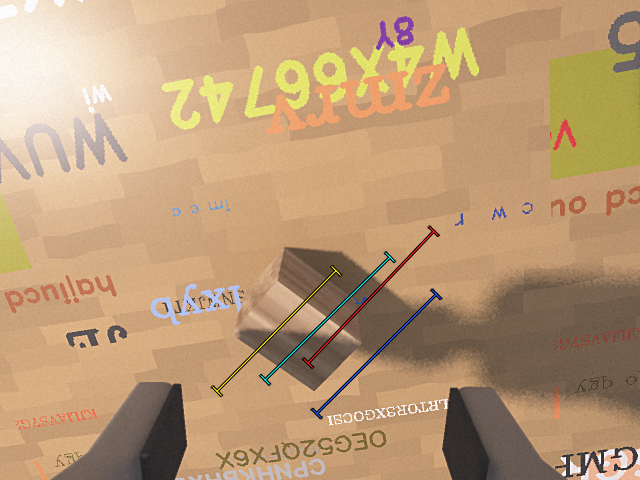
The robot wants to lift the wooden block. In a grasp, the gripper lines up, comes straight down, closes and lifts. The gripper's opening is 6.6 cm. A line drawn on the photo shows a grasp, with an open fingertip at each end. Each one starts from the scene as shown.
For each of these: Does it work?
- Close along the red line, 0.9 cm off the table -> Yes
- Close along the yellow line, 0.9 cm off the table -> Yes
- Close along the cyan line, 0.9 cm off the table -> Yes
